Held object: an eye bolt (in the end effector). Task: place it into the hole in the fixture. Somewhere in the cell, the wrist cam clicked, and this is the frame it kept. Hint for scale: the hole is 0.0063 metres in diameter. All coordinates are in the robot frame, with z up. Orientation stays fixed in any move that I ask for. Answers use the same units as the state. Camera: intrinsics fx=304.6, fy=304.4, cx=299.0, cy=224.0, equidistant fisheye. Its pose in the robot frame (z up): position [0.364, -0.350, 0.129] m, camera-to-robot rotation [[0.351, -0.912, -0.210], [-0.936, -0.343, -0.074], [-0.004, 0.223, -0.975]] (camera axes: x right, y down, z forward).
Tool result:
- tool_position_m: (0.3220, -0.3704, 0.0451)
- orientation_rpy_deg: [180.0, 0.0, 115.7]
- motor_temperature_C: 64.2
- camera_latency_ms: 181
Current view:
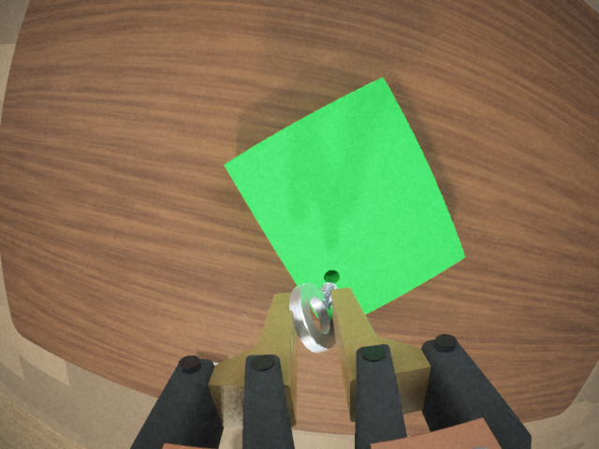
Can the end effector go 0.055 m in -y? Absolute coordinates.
(0.3220, -0.4254, 0.0451)
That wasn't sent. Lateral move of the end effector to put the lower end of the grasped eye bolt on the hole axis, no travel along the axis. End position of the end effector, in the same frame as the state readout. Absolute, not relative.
(0.3224, -0.3723, 0.0451)
